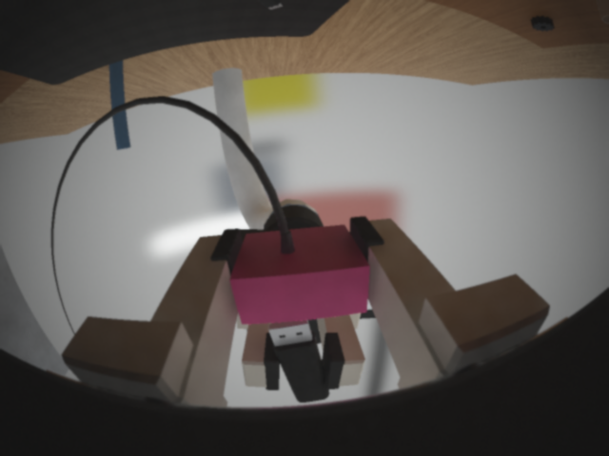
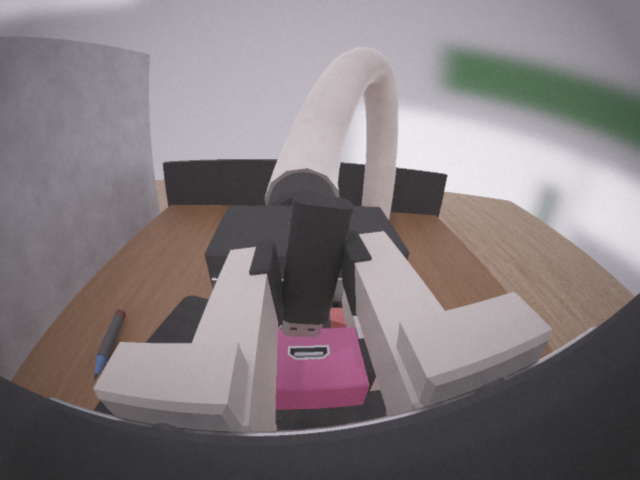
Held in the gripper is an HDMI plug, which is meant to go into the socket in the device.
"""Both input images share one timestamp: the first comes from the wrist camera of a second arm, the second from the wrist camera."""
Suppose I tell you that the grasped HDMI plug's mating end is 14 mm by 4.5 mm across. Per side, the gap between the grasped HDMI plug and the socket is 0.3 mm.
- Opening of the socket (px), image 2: [308, 352]
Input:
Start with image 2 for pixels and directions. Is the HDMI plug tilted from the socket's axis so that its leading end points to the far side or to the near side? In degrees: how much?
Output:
1° to the near side
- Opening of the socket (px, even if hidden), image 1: [293, 294]
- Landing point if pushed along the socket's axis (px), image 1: [283, 294]
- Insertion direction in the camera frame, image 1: [-0.08, -0.93, -0.36]
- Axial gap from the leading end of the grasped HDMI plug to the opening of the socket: 12 mm
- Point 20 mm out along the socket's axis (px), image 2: [309, 316]
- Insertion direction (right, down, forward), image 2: [-0.04, 0.88, 0.46]
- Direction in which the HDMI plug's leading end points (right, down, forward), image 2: [-0.16, 0.88, 0.44]
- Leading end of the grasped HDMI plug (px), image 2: [300, 332]
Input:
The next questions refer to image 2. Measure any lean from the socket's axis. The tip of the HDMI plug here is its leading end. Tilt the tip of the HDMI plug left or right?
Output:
Right
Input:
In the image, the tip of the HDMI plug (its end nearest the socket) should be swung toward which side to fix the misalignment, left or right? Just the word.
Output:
right
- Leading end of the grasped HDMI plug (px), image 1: [287, 322]
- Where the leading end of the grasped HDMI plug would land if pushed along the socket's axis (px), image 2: [301, 353]
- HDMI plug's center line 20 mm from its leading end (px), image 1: [299, 357]
